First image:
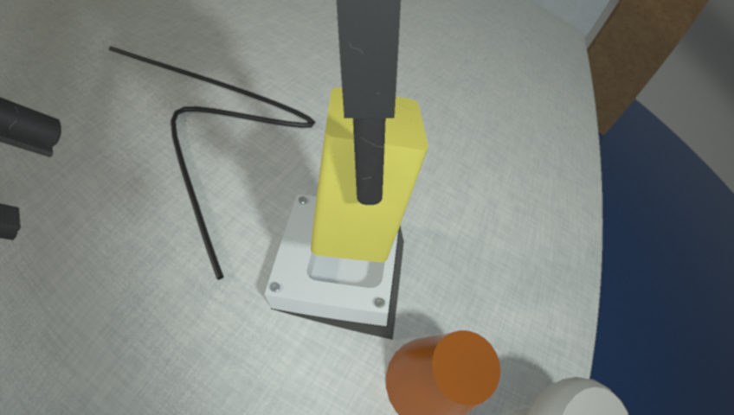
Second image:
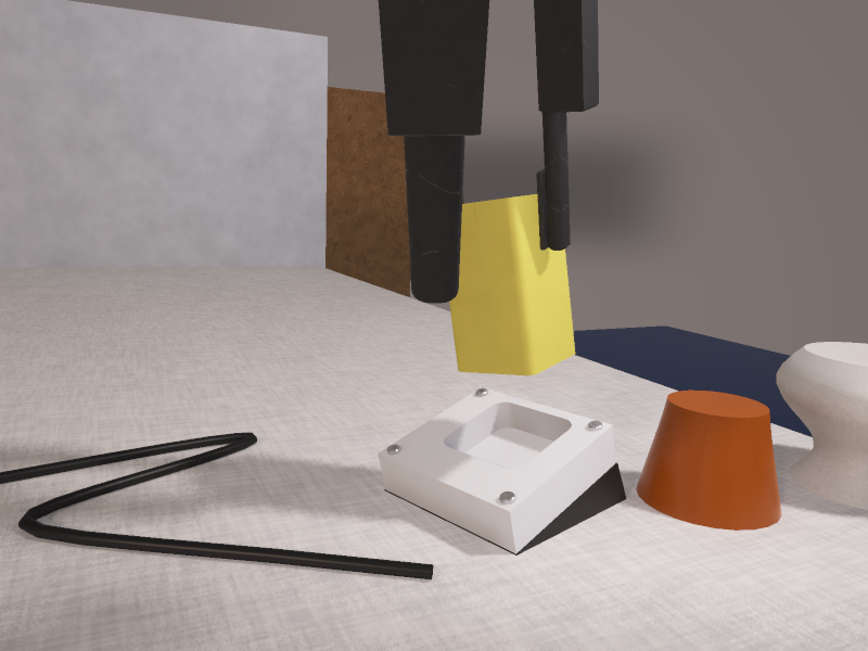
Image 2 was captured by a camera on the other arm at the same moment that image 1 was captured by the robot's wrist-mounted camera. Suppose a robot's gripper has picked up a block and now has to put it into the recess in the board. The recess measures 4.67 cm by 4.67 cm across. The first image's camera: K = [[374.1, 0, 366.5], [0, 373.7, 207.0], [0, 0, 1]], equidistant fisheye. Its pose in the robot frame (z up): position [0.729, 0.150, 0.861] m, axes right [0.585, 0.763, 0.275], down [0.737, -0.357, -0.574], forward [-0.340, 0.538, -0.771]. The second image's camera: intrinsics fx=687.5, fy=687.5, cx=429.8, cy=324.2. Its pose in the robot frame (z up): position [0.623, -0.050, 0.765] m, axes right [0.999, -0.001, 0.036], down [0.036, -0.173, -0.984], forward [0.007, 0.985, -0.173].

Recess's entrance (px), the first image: (348, 251)
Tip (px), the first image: (350, 229)
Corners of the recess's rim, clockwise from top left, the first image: (320, 218), (389, 226), (381, 289), (304, 278)
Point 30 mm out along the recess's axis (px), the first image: (346, 223)
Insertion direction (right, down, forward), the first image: [0.00, 0.63, 0.78]
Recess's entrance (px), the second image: (507, 432)
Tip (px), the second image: (517, 361)
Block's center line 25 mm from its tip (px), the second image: (510, 306)
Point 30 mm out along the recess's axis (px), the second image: (498, 375)
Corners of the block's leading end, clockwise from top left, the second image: (454, 371), (503, 350), (578, 352), (533, 376)
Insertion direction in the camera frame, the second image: [0.17, 0.92, 0.36]
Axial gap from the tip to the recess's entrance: 36.8 mm
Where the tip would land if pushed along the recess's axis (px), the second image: (526, 433)
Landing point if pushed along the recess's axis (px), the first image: (352, 264)
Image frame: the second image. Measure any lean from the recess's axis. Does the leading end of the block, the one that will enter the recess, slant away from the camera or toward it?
toward
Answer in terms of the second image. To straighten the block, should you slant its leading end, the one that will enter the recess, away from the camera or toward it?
away
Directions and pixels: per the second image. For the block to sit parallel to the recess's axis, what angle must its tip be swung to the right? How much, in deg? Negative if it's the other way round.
1
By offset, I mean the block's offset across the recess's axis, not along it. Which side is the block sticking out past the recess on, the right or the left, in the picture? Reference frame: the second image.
right
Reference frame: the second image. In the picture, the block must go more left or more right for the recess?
More left
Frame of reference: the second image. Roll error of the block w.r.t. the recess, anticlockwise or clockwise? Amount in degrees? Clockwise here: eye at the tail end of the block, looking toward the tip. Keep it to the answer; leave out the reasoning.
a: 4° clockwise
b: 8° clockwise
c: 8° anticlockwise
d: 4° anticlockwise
c
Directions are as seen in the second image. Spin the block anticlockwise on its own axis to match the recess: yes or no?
No
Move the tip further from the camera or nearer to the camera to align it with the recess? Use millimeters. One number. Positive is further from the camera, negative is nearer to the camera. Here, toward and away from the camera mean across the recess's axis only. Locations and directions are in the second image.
3.1
